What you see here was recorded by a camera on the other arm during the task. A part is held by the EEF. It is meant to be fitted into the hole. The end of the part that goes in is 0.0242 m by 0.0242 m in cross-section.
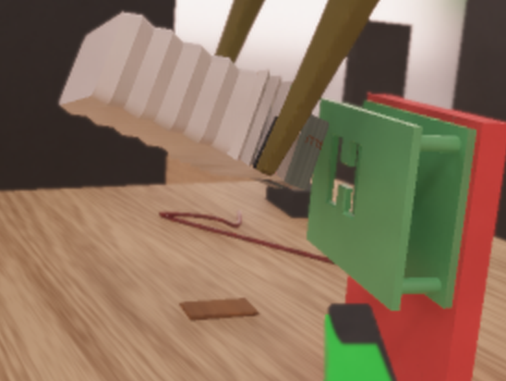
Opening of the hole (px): (342, 174)
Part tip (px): (301, 156)
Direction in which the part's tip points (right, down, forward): [0.83, 0.36, 0.43]
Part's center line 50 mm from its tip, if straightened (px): (156, 152)
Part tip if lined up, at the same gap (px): (301, 174)
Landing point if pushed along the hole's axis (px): (341, 158)
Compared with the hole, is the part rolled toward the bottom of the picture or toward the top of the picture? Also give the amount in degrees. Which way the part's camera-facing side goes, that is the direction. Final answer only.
Up, 12.1°
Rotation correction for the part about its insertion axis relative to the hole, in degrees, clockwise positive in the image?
+12.1
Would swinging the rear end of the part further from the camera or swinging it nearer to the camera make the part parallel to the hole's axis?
Further
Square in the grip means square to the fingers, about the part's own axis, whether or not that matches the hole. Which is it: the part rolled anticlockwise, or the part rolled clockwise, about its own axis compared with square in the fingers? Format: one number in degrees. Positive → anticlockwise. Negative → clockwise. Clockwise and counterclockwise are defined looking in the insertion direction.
12.1
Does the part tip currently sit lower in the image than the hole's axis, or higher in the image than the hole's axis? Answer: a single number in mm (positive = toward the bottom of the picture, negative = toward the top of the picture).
-6
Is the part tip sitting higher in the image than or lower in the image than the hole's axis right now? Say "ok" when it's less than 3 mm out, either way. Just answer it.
Higher
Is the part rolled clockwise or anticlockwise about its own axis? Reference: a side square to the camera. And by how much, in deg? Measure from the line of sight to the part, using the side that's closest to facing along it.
Anticlockwise, 10.9°
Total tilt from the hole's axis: 21.1°
